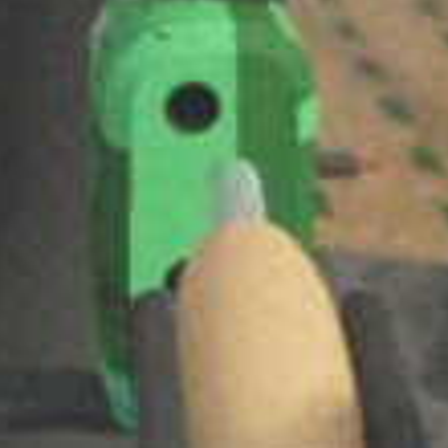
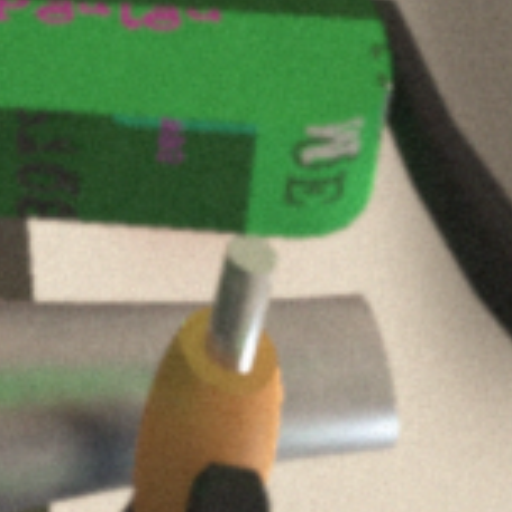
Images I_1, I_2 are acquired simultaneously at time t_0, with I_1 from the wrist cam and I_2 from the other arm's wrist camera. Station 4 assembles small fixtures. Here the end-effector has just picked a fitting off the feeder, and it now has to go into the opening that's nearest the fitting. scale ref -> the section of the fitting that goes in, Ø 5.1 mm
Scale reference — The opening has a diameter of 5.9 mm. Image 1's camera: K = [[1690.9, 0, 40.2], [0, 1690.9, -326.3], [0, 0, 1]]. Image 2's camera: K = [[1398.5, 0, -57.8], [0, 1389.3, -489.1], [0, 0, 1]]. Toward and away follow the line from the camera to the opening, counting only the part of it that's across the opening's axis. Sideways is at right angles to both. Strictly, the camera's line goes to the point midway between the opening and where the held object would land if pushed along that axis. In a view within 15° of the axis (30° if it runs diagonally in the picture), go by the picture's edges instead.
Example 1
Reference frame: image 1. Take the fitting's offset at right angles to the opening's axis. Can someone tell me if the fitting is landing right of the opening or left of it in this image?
It's landing right of it.
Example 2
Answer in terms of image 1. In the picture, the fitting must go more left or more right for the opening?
More left
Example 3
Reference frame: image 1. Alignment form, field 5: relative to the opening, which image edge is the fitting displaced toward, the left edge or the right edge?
Right edge
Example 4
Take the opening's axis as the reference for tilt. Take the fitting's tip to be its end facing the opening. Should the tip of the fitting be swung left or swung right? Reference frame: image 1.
It should be swung left.
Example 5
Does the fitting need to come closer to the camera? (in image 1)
Yes.
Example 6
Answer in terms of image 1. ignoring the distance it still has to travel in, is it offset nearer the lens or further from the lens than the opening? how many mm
further from the lens, 2 mm
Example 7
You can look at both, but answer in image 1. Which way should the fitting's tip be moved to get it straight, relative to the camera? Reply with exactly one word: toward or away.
away
